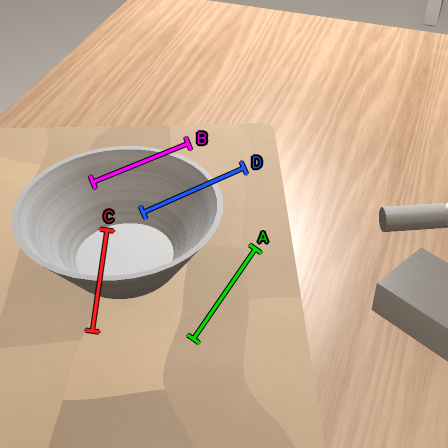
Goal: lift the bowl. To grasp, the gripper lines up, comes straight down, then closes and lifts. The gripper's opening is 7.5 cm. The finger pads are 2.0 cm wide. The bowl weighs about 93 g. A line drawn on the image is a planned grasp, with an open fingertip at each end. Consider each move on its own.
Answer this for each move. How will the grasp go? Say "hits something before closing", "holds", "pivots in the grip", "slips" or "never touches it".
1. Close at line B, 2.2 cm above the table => hits something before closing
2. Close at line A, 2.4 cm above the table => never touches it
